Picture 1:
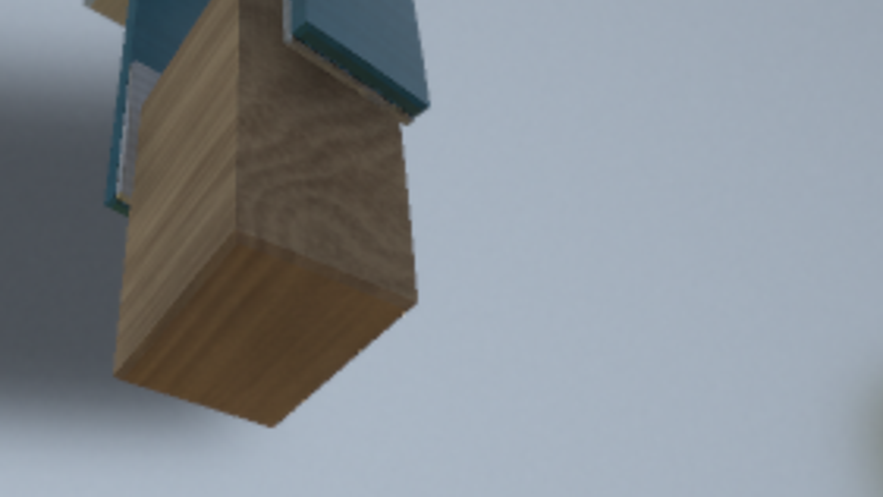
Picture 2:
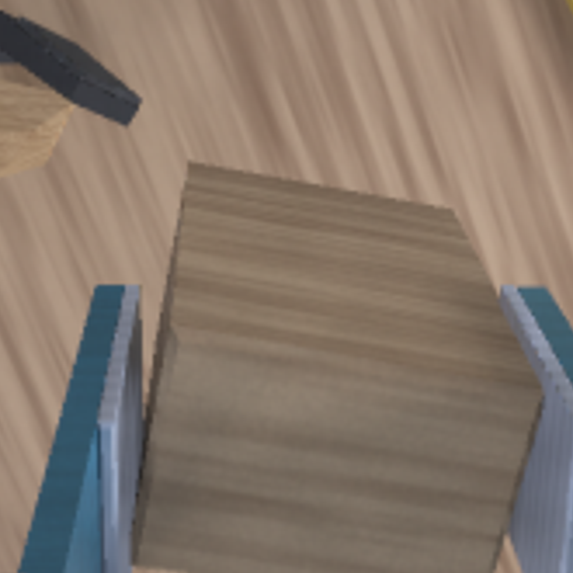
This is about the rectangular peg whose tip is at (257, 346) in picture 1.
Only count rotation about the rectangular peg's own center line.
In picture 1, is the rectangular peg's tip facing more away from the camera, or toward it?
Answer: toward

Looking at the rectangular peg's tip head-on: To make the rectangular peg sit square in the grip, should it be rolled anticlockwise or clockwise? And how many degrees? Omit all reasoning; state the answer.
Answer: clockwise, 10°
